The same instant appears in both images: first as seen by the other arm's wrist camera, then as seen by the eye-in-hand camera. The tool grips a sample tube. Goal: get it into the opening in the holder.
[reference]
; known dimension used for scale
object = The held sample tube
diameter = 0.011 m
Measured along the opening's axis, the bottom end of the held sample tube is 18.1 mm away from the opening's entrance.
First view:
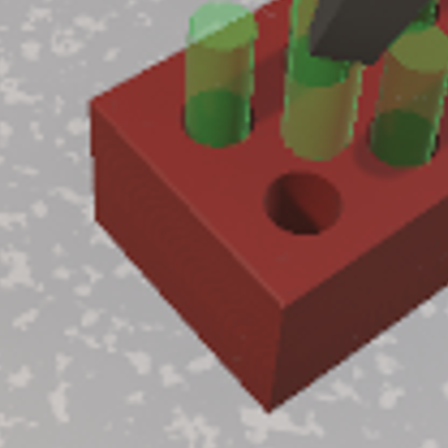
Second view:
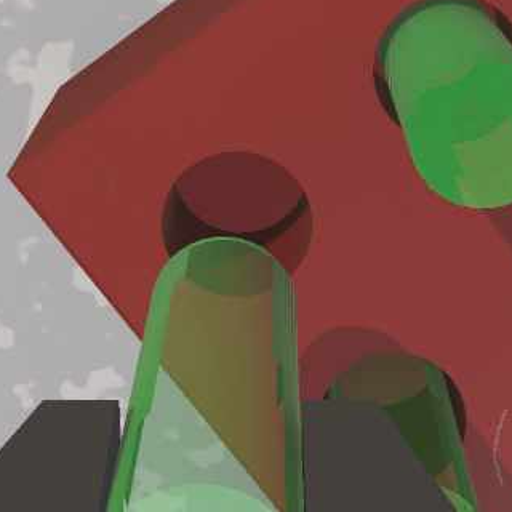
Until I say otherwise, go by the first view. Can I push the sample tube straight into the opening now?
Yes. It's lined up and straight, so guide it straight in.
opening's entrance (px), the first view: [303, 202]
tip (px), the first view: [316, 135]
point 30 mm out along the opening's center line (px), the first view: [319, 81]
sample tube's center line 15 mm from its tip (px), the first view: [325, 69]
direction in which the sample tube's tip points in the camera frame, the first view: [-0.03, 0.70, 0.72]
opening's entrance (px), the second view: [236, 224]
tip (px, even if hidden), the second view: [223, 301]
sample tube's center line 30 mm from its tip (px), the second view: [208, 479]
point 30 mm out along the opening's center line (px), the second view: [227, 354]
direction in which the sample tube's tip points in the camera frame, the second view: [0.00, -0.18, 0.98]
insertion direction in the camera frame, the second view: [0.00, -0.18, 0.98]
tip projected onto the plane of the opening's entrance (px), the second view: [230, 230]
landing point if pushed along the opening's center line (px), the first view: [306, 205]

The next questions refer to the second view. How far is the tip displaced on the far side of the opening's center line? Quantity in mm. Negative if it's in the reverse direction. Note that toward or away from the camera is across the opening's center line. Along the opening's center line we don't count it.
1
